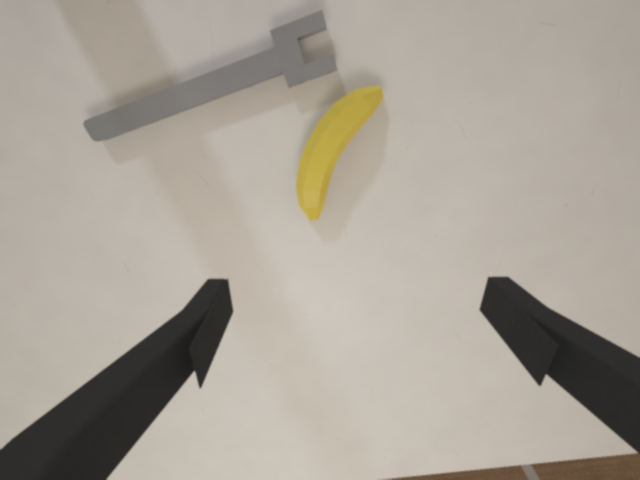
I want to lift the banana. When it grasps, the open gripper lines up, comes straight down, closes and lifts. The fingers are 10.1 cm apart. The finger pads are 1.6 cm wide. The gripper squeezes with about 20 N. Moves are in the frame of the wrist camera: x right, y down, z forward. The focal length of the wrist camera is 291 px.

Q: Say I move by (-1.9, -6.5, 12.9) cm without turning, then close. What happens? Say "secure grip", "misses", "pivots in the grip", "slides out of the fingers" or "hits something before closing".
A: secure grip

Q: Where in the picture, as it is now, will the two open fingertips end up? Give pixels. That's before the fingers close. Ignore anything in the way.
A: (255, 188) and (375, 187)

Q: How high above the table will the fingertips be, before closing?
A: 0.9 cm

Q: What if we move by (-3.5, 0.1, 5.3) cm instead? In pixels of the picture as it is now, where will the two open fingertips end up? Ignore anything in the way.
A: (197, 280) and (371, 279)

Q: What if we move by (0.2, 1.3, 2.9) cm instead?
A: (251, 310) and (454, 308)

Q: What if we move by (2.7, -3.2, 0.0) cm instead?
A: (298, 214) and (550, 212)

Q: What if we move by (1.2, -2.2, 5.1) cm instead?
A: (279, 240) and (455, 238)
